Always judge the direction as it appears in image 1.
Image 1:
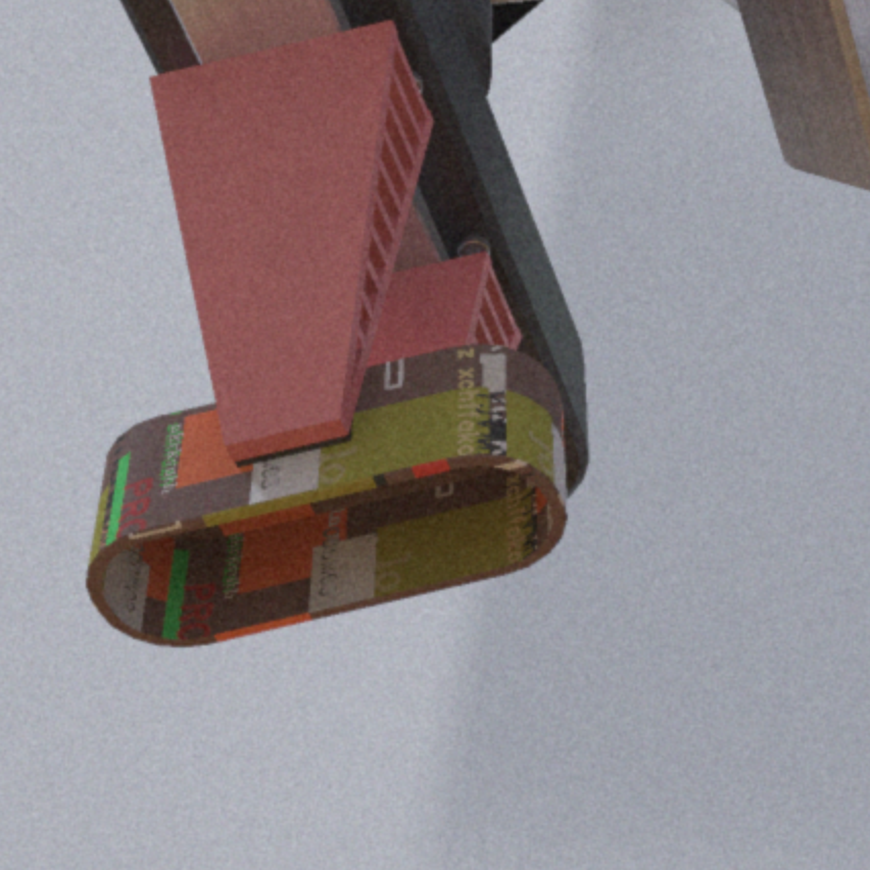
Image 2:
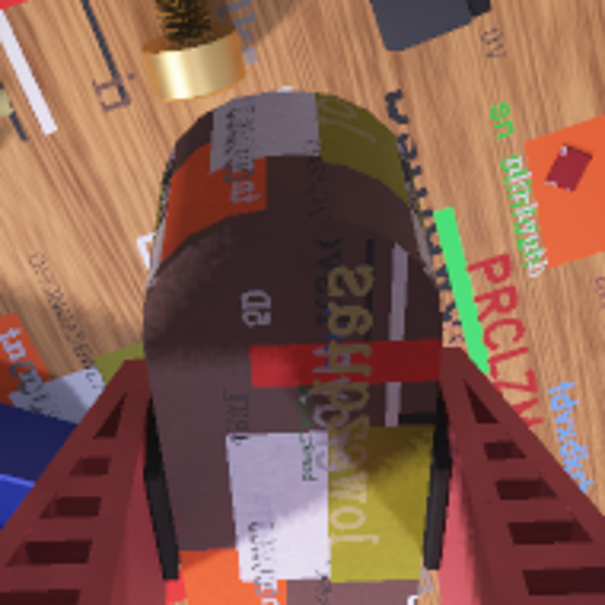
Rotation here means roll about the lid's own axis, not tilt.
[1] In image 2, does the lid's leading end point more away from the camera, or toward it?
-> away
